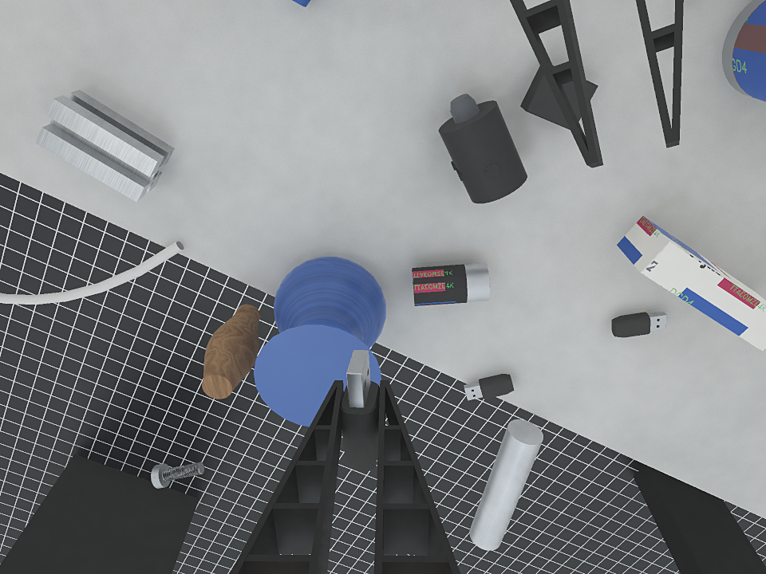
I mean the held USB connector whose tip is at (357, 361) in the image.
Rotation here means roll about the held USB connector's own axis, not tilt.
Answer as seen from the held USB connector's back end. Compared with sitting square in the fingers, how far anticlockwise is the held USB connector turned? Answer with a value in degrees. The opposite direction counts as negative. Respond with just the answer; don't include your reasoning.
7
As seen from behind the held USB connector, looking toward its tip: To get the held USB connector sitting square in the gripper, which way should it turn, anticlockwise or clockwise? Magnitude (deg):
clockwise, 7°
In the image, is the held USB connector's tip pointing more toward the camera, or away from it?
toward
